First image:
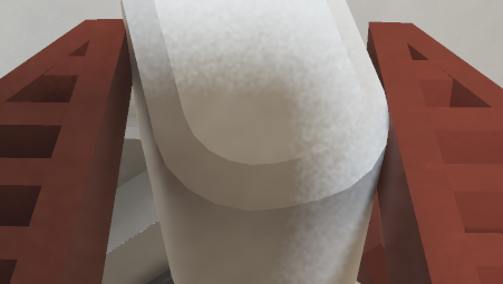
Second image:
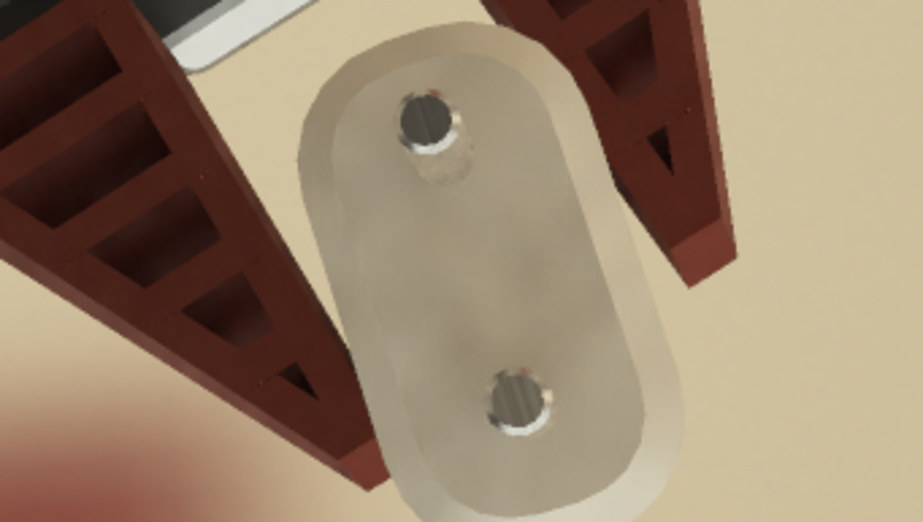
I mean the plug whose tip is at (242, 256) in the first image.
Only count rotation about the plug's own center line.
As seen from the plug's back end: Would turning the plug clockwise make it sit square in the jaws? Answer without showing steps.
Yes
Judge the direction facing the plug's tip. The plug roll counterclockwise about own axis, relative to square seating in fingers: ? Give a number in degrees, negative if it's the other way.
-15.1
